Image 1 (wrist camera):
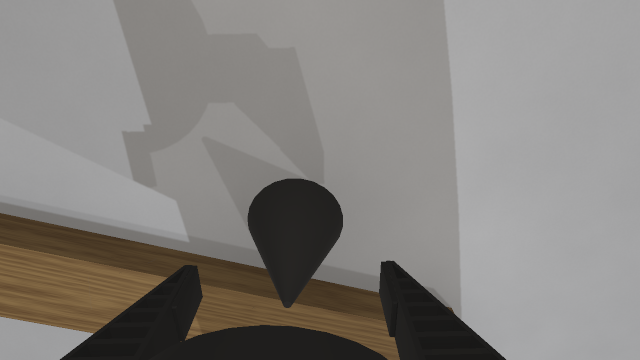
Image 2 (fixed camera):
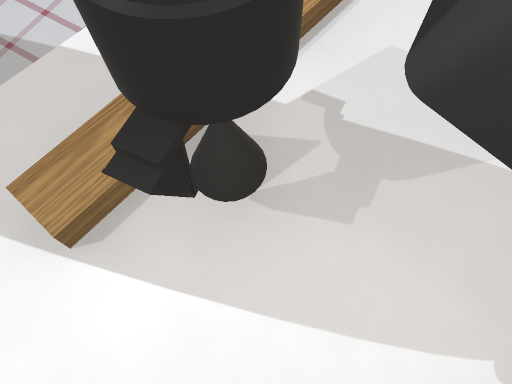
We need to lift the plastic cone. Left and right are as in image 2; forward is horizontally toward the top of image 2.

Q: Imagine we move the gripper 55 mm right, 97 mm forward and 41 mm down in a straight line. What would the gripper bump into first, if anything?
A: The plastic cone
